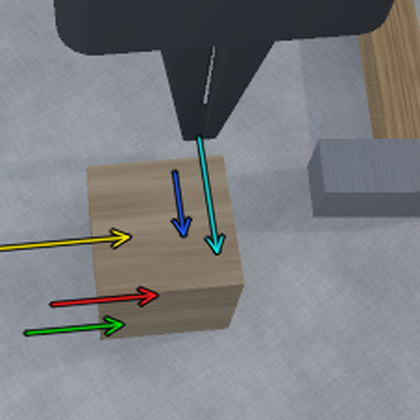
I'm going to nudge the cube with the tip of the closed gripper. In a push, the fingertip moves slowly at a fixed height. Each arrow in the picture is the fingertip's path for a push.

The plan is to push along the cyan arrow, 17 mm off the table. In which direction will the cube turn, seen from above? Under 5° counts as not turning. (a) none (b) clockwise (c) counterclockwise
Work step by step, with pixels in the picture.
The push goes from (199, 137) to (217, 252).
In the picture, it goes mostly down.
The center of mass is at (159, 250). Projected to the push's height, it's at (158, 261).
The push's line passes right of the center of mass.
Pushing down, right of the center of mass, turns it clockwise.
Answer: b
